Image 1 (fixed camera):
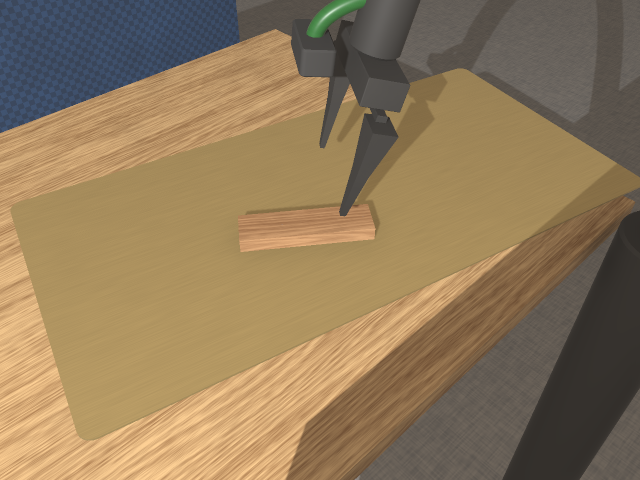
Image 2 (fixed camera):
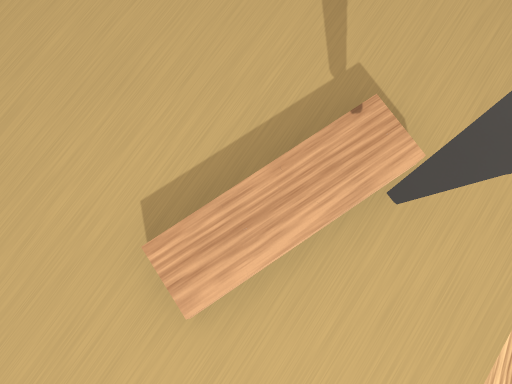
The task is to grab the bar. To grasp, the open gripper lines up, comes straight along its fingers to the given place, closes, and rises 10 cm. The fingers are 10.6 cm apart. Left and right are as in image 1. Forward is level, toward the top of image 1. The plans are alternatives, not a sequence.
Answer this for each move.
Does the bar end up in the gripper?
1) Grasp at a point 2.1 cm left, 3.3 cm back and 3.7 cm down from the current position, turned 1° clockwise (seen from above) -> Yes.
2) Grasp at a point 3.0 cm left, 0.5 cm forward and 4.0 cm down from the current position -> No.
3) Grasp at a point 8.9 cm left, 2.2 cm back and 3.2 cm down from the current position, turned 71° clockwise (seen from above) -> No.
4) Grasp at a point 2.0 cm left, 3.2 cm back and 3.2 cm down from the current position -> Yes.
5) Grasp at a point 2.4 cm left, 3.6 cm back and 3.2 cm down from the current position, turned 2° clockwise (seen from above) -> Yes.
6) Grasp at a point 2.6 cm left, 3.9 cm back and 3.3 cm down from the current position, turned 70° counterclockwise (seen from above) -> No.
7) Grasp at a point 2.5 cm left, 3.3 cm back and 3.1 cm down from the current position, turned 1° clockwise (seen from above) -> Yes.
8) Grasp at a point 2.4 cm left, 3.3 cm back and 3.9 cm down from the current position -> Yes.
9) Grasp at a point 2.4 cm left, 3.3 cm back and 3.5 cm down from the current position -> Yes.
